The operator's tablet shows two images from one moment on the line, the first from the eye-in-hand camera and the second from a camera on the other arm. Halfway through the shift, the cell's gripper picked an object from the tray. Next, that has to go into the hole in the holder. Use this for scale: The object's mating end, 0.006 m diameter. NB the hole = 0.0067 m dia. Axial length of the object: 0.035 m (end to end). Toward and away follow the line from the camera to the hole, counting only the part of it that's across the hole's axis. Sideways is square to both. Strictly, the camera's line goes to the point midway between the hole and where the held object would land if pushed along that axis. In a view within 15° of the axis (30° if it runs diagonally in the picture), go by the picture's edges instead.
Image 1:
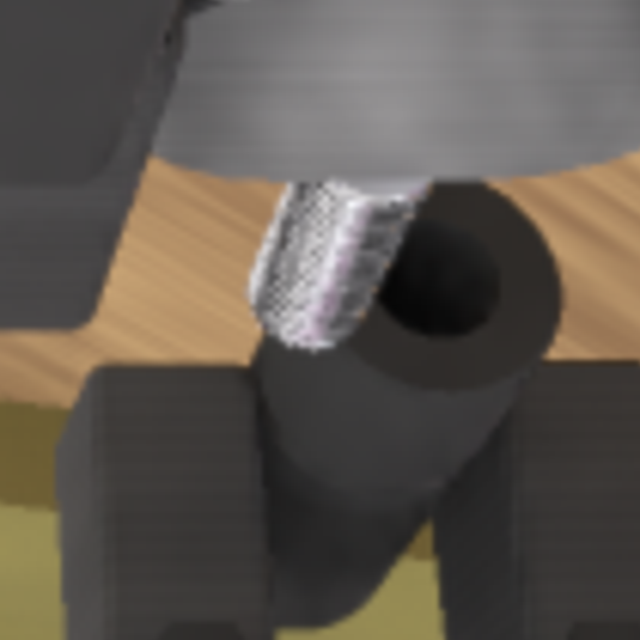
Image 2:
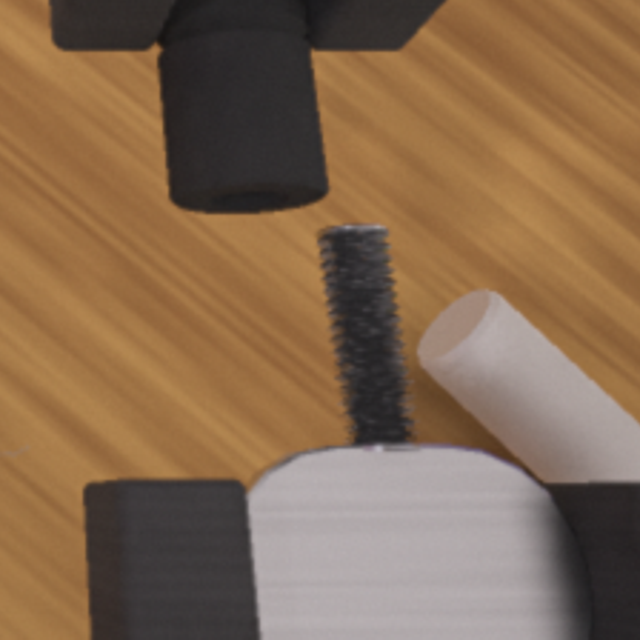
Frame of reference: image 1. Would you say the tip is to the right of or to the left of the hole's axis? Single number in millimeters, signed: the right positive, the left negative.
-5.2
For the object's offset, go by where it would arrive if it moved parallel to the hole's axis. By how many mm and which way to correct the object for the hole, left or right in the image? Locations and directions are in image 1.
5.2 mm right
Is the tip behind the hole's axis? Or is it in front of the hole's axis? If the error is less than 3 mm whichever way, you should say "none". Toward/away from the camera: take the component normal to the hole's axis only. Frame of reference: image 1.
In front
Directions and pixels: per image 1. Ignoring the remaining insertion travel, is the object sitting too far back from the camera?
No.
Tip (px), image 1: (305, 296)
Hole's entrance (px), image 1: (435, 278)
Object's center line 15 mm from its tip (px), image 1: (367, 164)
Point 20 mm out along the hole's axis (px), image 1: (540, 97)
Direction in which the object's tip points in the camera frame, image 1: [0.01, 0.47, 0.88]
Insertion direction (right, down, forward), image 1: [0.00, 0.47, 0.88]
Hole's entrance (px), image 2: (248, 199)
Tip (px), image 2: (350, 230)
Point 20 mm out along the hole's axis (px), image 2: (276, 451)
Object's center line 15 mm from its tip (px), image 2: (379, 423)
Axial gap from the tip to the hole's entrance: 3.0 mm
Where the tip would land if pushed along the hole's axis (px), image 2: (345, 193)
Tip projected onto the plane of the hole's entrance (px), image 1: (293, 320)
